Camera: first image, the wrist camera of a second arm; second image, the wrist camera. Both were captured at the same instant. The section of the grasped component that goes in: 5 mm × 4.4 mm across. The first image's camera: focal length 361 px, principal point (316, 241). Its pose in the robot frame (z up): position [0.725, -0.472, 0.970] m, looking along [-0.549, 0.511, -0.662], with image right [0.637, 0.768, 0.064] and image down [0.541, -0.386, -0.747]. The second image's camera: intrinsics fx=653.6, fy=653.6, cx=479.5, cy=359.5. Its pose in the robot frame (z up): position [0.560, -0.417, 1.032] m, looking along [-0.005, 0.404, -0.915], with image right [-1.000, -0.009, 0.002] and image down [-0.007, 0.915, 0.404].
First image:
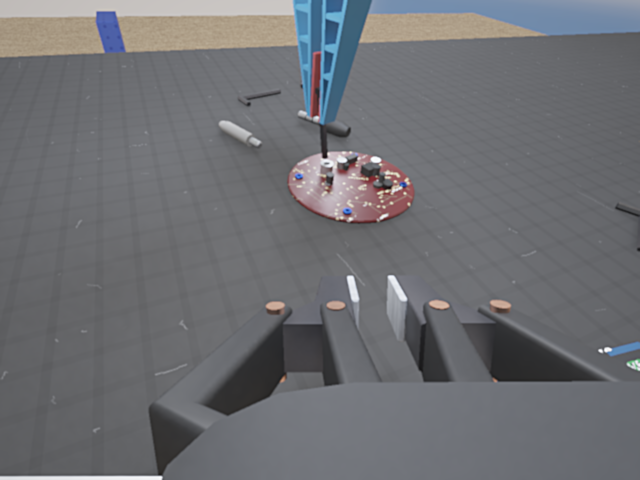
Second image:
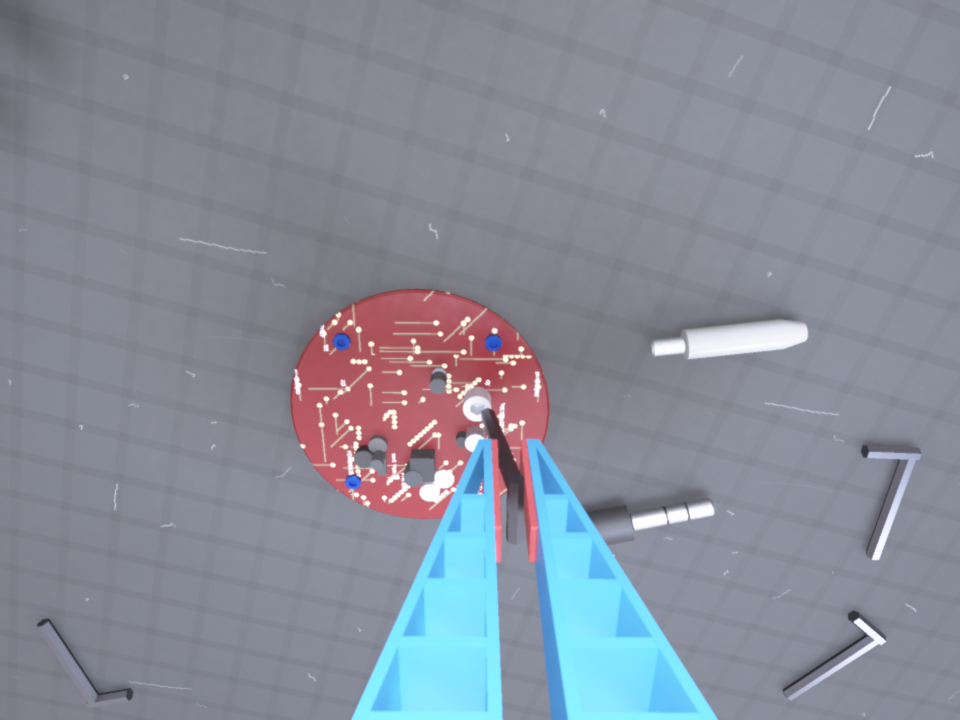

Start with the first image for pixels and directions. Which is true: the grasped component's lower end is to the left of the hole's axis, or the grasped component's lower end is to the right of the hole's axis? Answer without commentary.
Left

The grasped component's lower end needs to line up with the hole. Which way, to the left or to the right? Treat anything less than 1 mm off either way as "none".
Right

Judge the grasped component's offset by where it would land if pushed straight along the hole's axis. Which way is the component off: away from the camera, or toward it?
away

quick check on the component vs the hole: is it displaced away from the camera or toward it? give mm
away from the camera, 2.8 mm

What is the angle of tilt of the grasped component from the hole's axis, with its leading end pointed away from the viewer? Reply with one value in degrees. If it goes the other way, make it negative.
-4
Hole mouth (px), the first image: (327, 163)
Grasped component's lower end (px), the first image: (325, 158)
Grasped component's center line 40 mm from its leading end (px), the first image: (320, 99)
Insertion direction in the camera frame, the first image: [-0.06, 0.75, 0.66]
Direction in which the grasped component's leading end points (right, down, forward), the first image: [0.08, 0.79, 0.60]
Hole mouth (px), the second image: (477, 408)
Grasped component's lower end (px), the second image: (487, 414)
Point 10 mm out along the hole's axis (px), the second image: (477, 423)
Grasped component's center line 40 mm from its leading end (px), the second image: (511, 476)
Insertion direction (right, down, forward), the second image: [0.00, -0.40, 0.91]
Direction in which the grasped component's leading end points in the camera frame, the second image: [-0.15, -0.34, 0.93]
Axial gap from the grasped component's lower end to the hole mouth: 2.4 mm
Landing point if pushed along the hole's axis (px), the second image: (487, 410)
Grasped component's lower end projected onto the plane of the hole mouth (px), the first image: (324, 161)
